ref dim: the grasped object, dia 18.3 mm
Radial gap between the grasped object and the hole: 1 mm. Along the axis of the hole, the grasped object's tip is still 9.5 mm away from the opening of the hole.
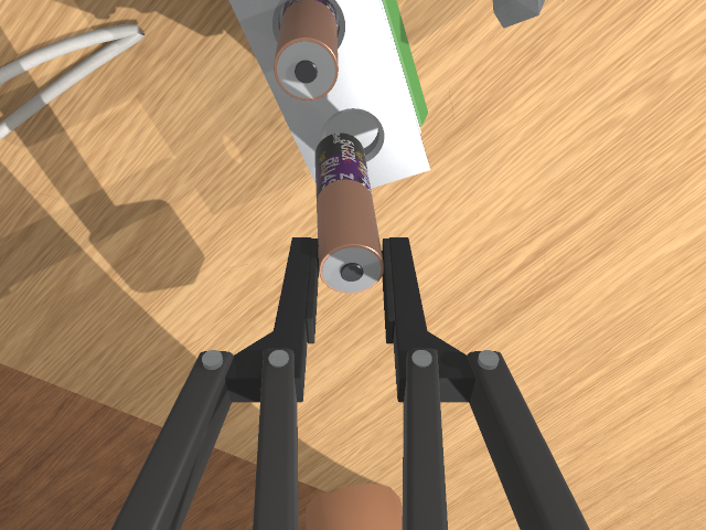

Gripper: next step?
Tilt the grasped object's rear end 2.1 degrees left, pivoting on its tip. Shift the grasped object 5.1 mm right and 1.5 mm closer to the camera. Then push it straight in.
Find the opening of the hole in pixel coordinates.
[352, 137]
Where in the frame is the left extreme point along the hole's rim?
[325, 139]
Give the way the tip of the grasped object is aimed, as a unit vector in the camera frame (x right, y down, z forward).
[-0.07, -0.65, 0.76]
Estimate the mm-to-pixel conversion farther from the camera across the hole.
2.4
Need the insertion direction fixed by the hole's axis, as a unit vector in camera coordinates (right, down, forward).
[-0.03, -0.67, 0.74]
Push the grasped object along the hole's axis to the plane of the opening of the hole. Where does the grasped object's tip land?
[339, 142]
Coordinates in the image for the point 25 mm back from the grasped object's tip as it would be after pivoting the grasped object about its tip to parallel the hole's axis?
[341, 194]
